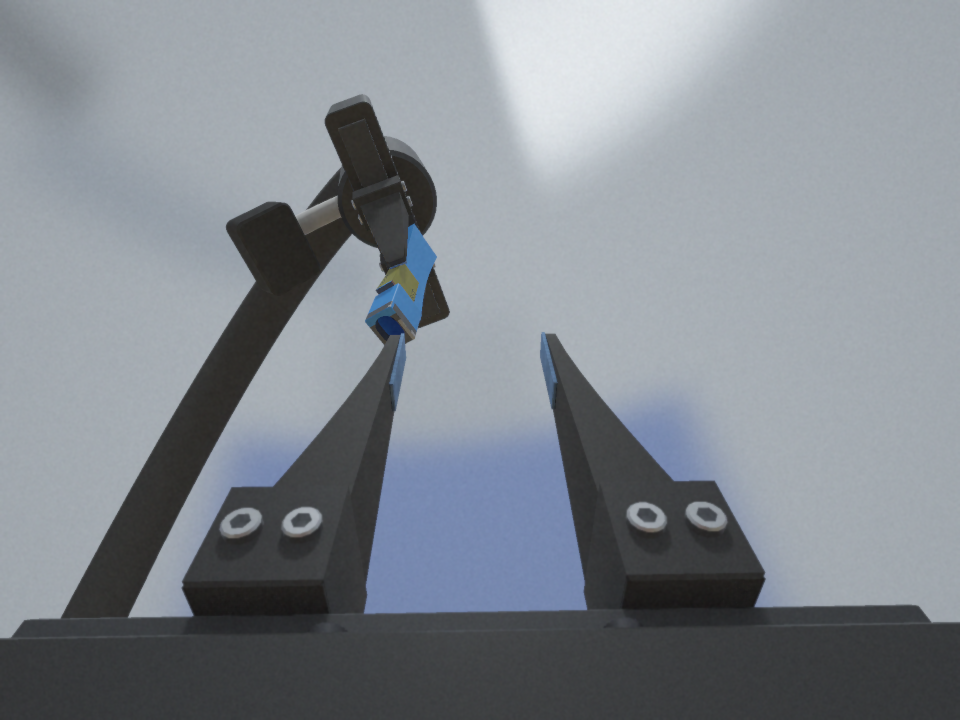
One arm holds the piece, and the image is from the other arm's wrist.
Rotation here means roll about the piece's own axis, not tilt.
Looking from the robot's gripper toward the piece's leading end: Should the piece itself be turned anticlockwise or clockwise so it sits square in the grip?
Anticlockwise
